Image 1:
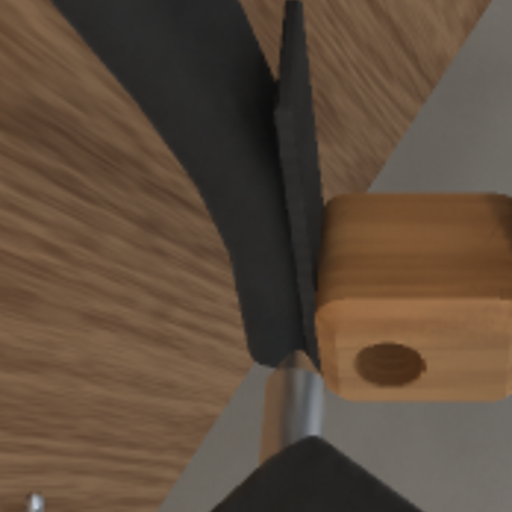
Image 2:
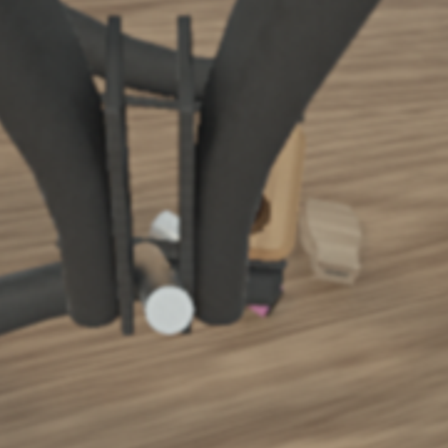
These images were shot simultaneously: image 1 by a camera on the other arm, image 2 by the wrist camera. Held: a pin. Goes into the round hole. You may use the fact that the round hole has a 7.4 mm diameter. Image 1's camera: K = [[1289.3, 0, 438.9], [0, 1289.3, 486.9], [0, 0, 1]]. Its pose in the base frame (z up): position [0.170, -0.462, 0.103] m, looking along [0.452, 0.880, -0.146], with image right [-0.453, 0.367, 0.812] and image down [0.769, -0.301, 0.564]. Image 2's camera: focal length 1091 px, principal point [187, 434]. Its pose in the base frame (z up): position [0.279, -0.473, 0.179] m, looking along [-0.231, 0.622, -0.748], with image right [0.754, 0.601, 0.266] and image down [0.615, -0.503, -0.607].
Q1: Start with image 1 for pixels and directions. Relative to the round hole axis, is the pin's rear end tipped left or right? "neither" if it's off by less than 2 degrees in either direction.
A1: neither
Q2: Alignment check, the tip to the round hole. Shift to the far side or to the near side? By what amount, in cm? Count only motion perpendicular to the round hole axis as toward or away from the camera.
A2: Far side, 1.5 cm
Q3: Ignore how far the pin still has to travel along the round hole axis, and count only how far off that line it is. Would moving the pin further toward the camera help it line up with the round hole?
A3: No
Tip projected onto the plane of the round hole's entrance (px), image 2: [145, 249]
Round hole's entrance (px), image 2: [248, 212]
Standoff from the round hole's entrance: 1.1 cm
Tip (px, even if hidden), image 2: [144, 257]
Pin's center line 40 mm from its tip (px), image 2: [167, 306]
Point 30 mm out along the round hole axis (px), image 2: [264, 231]
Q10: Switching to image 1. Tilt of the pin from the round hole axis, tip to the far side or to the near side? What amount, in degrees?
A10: Near side, 5 degrees
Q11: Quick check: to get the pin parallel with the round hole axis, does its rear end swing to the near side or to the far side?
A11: Near side
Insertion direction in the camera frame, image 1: [0.00, -0.84, 0.54]
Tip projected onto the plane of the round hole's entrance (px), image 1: [305, 263]
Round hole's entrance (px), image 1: [389, 366]
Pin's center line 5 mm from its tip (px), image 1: [294, 401]
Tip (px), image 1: [298, 354]
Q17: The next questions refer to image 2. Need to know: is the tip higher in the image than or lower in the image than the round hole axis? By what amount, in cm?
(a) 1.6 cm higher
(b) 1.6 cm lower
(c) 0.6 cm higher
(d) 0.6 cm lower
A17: d
